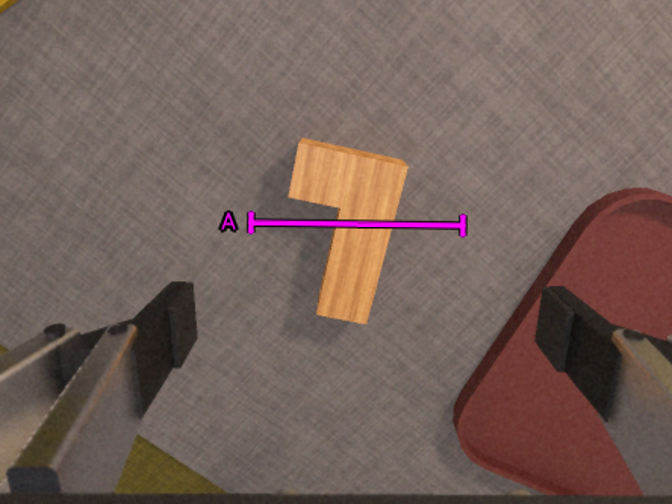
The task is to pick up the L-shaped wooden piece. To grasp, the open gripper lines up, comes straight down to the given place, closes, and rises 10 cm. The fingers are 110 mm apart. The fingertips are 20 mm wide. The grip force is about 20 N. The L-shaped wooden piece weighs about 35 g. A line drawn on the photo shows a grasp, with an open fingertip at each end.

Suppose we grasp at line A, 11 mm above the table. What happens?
It's held firmly, and lifts cleanly.
